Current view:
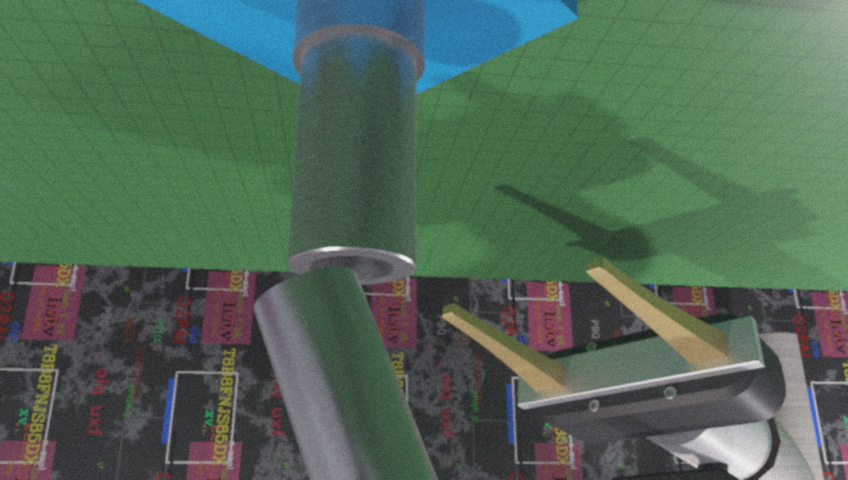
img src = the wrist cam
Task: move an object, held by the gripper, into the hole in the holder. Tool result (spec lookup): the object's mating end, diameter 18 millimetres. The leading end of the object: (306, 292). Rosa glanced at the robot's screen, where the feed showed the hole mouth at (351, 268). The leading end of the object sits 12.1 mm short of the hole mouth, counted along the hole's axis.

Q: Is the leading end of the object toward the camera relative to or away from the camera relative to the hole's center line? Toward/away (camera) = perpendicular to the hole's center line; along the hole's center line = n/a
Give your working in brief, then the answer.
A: Leading end at (306, 292), hole at (351, 268)
Gap along the axis ≈ 12.1 mm
Pushed straight in, it lands at (310, 225)
Its miss has a component of 40.6 px toward the camera
Scale that way ≈ 1.56 px/mm
Offset = 40.6 / 1.56 = 26.0 mm
=> Toward

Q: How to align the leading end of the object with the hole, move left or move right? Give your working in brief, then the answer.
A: Leading end at (306, 292), hole at (351, 268)
Gap along the axis ≈ 12.1 mm
Pushed straight in, it lands at (310, 225)
Its miss has a component of 43.3 px left
Scale that way ≈ 5.18 px/mm
Offset = 43.3 / 5.18 = 8.4 mm
=> Right

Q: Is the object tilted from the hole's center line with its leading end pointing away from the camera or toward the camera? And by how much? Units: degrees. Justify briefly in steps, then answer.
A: If it were straight, the object would be seen about 76° from end-on
It's seen about 70° from end-on
Its rear end leans 76 - 70 = 6° toward the camera, so its leading end points away from the camera
=> Away, 6°

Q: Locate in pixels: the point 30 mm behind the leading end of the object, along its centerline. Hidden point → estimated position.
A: (368, 464)

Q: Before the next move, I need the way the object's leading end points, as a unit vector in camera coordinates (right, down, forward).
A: [-0.38, -0.86, 0.35]

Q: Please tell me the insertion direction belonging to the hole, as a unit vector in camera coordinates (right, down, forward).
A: [0.00, -0.95, 0.32]

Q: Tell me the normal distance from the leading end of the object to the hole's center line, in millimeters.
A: 27.3 mm
